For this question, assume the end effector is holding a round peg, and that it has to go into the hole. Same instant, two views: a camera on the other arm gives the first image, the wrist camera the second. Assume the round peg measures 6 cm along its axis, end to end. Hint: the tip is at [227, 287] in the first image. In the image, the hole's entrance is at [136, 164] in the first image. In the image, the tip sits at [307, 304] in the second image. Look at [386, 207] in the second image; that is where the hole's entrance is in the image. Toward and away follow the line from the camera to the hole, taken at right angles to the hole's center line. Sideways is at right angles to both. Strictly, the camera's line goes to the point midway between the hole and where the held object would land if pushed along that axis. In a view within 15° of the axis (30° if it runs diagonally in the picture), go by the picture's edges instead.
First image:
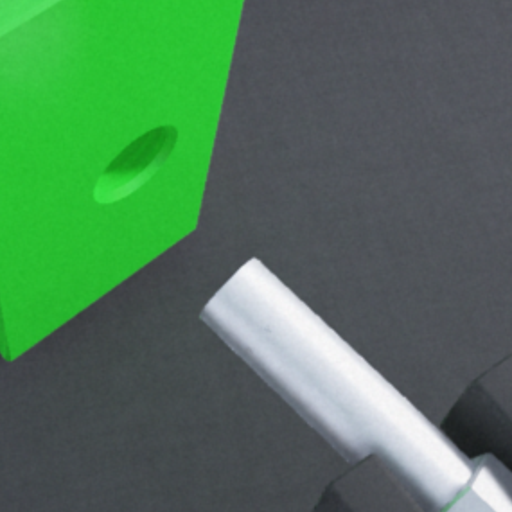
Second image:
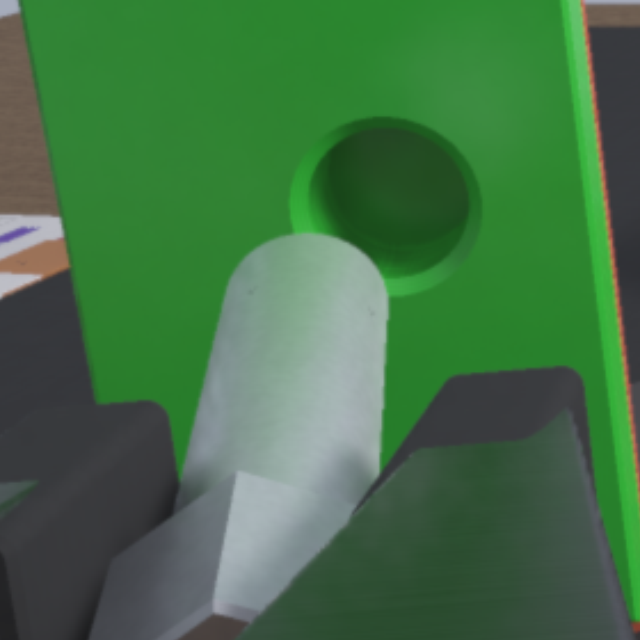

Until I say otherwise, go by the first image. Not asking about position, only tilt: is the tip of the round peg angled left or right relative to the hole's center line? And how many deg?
4 deg left

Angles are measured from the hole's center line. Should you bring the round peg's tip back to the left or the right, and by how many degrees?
The right, 4°

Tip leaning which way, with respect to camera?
Toward the camera.
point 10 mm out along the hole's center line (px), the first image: [174, 205]
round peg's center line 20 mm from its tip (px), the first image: [320, 376]
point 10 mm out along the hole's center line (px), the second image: [369, 237]
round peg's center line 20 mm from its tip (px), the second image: [291, 415]
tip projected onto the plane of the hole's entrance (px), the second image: [360, 215]
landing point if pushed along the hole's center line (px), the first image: [124, 174]
